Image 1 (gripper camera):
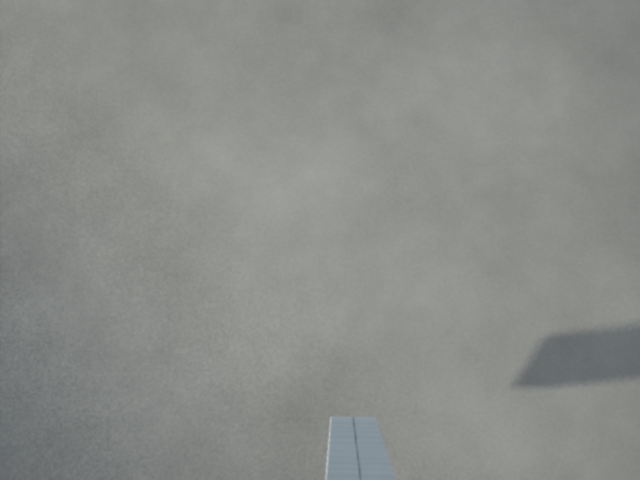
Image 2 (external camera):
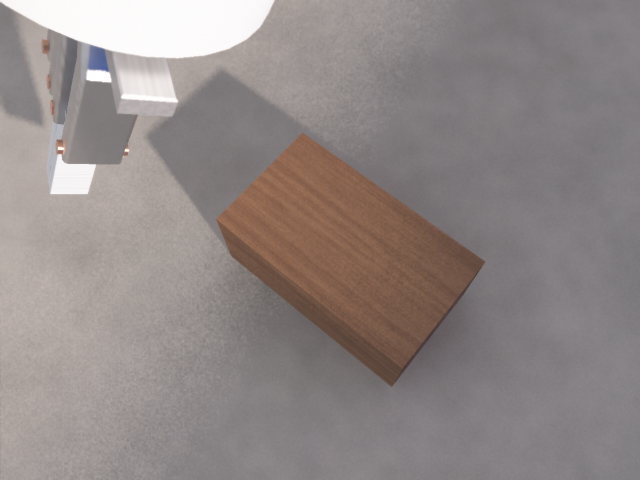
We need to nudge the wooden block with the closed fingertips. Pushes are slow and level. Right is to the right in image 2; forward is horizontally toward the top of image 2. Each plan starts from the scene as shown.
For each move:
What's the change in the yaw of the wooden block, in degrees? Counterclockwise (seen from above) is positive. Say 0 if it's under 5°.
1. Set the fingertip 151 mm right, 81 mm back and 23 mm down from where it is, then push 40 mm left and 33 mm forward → -15
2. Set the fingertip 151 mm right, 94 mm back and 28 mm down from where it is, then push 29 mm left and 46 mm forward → 0
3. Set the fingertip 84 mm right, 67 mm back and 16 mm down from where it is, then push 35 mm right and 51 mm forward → 50
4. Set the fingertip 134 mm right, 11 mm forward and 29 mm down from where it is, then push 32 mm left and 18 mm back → 21
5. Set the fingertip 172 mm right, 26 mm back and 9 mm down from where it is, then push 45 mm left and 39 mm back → -36
